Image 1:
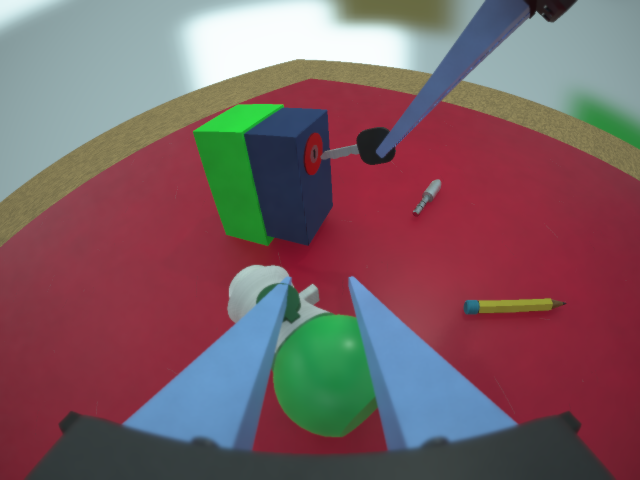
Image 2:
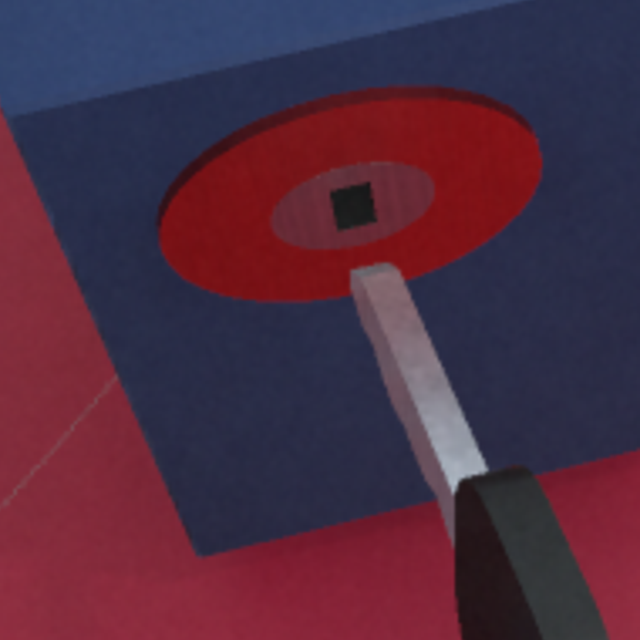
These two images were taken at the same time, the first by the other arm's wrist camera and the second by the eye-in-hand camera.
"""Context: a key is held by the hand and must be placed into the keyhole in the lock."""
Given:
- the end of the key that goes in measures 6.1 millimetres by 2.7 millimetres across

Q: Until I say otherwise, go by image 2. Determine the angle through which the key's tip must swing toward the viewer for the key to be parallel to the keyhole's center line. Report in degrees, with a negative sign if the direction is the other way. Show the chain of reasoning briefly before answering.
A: If it were straight, the key would be seen about 63° from end-on
It's seen about 46° from end-on
Its back end leans 63 - 46 = 17° toward the viewer, so its tip points away from the viewer
So: 17
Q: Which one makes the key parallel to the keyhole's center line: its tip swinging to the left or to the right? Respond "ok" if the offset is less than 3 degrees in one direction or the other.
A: Right
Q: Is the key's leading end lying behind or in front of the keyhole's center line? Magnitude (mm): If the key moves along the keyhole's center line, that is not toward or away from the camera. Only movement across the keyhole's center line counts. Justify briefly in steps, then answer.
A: Image 2: tip at (368, 275), keyhole at (353, 206)
Image 1: tip at (321, 157), keyhole at (314, 154)
Let g be the gap along the axis, d the offset away from image 2's camera, and s the offset to the right in image 2
s ≈ -0.2 mm
In image 2 it looks 5.1 mm out along the axis: 0.88 g + 0.47 d = 5.1
In image 1 it looks 1.4 mm across the axis (down is positive): 0.86 d - 0.51 s = 1.4
Solving: g = 5.0 mm, d = 1.5 mm
So: Behind, 1.5 mm
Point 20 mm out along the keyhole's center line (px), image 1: (343, 157)
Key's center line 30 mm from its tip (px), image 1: (365, 148)
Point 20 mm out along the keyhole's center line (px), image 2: (417, 455)
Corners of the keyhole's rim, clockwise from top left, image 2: (328, 190), (369, 180), (377, 222), (337, 231)
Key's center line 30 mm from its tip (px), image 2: (502, 587)
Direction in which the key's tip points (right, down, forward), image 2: [-0.34, -0.70, 0.63]
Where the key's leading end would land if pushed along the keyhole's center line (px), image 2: (353, 216)
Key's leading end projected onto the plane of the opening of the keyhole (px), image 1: (314, 156)
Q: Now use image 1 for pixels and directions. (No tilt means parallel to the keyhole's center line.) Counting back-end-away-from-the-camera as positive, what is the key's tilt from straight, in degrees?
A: -3 degrees
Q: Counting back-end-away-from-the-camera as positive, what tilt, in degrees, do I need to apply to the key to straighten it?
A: 3 degrees
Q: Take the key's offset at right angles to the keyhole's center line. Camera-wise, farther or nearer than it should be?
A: Farther
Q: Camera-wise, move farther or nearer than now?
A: Nearer
